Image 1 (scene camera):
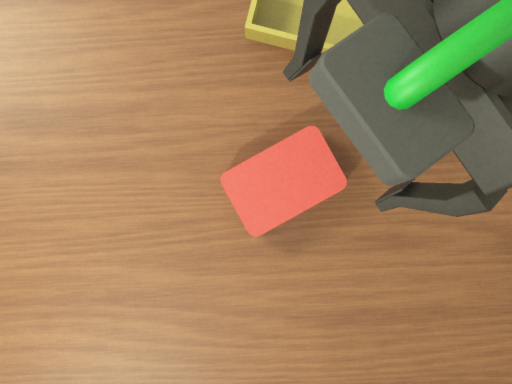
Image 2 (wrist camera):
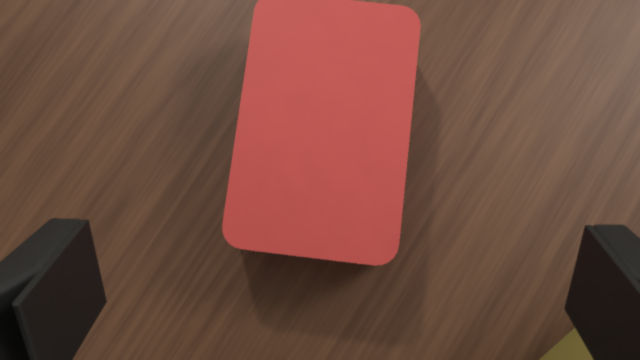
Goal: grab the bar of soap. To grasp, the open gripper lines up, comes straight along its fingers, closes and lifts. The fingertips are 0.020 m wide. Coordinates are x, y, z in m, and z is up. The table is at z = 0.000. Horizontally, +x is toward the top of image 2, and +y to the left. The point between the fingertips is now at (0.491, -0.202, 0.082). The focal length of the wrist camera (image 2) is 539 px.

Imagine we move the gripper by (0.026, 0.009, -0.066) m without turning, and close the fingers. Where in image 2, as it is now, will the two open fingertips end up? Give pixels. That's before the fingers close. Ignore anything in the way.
(163, 182) and (449, 184)

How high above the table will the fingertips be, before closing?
0.016 m

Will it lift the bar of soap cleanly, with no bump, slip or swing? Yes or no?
Yes
